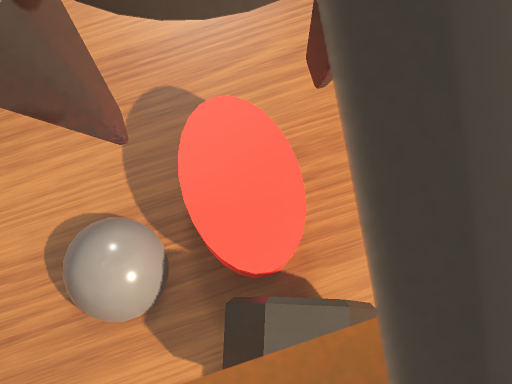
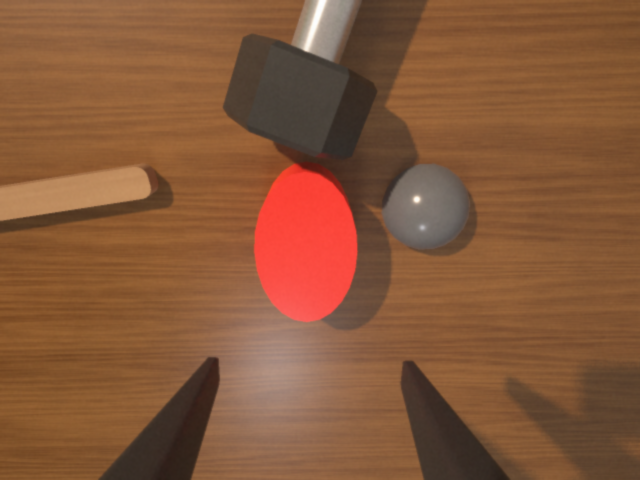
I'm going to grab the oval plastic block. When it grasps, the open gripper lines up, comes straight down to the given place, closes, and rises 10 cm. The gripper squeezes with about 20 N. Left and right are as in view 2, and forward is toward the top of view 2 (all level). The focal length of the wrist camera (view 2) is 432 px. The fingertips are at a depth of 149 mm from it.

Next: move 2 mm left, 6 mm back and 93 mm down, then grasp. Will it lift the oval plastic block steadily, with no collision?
Yes.

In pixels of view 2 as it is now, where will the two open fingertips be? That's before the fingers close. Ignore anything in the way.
(251, 276) and (365, 279)

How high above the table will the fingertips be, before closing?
30 mm
